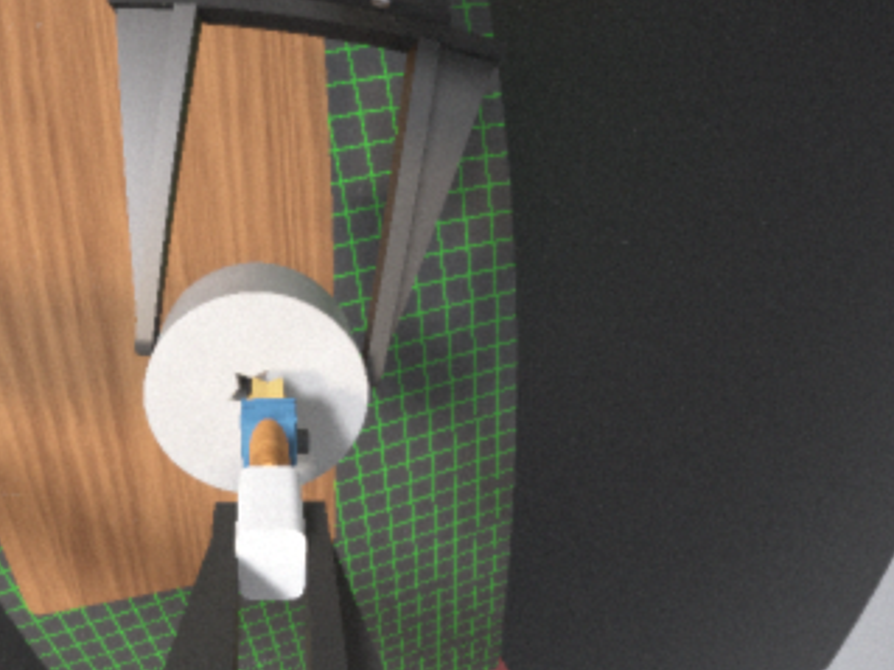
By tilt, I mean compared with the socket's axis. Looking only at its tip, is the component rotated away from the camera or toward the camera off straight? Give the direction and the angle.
Toward the camera, 5°
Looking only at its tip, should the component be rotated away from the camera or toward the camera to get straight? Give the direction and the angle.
Away from the camera, 5°
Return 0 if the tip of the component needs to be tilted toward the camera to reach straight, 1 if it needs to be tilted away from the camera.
1
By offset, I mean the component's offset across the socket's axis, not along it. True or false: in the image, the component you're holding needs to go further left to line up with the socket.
True
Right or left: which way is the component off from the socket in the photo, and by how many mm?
Right, 3.6 mm
